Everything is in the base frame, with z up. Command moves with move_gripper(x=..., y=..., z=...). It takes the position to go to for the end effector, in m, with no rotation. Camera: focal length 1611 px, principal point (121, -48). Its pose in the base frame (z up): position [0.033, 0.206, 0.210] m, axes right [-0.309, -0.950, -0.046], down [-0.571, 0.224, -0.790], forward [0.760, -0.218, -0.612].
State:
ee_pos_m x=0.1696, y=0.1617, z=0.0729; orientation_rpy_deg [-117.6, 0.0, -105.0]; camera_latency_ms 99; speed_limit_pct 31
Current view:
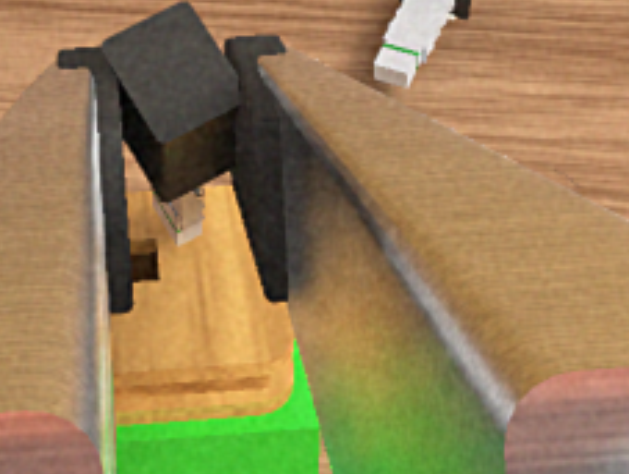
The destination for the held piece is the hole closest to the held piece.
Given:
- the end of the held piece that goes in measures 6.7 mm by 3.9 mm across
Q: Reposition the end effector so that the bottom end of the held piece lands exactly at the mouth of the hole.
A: move_gripper(x=0.1679, y=0.1676, z=0.0690)
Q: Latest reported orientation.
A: [-117.6, 0.0, -105.0]
